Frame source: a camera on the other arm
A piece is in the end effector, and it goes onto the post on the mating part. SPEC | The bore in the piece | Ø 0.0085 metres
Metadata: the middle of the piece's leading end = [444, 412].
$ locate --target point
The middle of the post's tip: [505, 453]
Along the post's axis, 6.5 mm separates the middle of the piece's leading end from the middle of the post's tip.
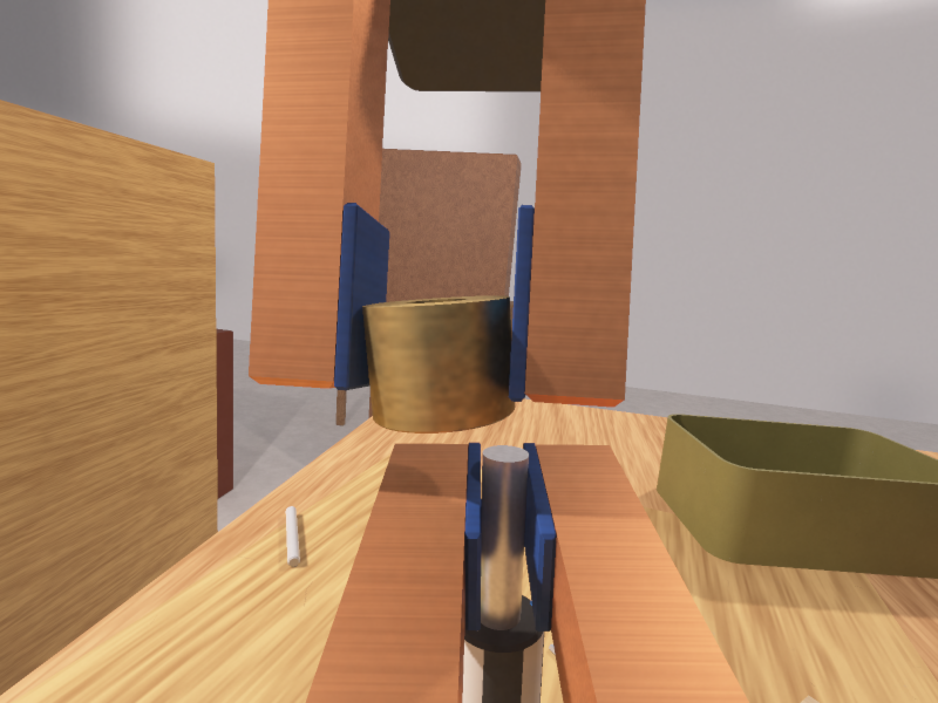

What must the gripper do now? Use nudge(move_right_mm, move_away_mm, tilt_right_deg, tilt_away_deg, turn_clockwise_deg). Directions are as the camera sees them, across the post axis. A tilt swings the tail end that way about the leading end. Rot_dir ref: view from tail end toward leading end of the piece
nudge(9.0, 1.8, 5, -1, 0)
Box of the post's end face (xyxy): [482, 445, 528, 462]
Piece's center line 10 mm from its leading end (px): [439, 342]
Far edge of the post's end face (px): [504, 445]
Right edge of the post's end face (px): [528, 454]
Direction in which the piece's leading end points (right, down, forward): [0.06, 0.99, 0.15]
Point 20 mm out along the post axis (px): [511, 317]
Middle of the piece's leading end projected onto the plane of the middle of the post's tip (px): [443, 455]
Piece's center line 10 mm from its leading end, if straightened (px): [445, 342]
